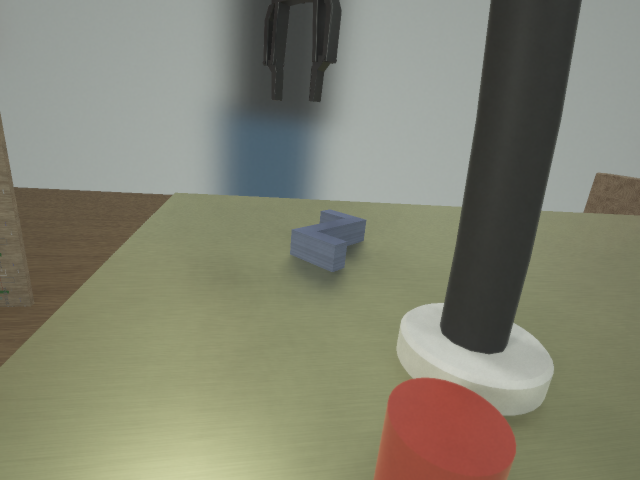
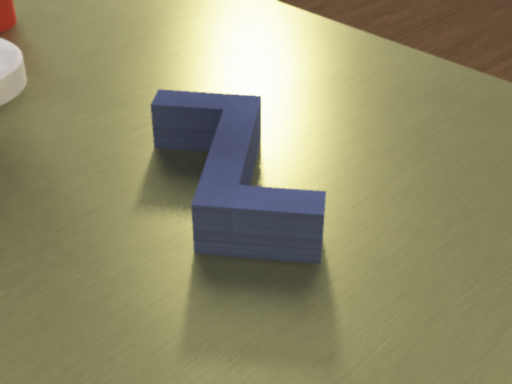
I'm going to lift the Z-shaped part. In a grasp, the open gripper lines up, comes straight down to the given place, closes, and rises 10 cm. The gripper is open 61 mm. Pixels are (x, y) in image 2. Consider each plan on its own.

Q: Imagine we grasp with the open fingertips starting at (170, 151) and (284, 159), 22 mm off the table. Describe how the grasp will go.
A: It's held firmly, and lifts cleanly.

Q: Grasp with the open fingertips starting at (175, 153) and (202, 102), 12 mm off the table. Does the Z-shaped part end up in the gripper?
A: Yes

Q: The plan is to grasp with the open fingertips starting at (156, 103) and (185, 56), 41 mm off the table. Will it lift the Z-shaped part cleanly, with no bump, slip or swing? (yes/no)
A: no

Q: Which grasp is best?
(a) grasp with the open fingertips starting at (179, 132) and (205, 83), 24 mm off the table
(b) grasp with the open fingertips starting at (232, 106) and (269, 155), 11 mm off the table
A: (a)

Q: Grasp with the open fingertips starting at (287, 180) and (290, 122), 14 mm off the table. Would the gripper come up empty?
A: Yes

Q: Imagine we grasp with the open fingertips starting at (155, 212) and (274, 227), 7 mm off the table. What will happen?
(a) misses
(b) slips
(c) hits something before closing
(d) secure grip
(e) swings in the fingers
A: c

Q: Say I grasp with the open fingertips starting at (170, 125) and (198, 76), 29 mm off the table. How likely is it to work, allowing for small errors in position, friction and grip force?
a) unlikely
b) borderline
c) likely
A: b

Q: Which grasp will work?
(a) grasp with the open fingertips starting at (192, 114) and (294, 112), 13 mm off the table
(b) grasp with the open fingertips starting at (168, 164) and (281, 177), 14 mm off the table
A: (b)

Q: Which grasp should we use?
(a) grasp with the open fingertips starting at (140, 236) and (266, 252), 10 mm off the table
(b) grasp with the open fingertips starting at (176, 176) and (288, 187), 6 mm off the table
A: (b)
